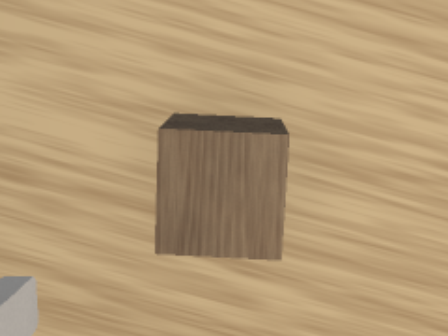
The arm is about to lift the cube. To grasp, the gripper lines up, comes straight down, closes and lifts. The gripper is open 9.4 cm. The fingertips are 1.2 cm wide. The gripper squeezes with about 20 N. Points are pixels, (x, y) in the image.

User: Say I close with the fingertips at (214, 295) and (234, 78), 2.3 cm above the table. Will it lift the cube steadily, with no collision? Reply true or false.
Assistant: true
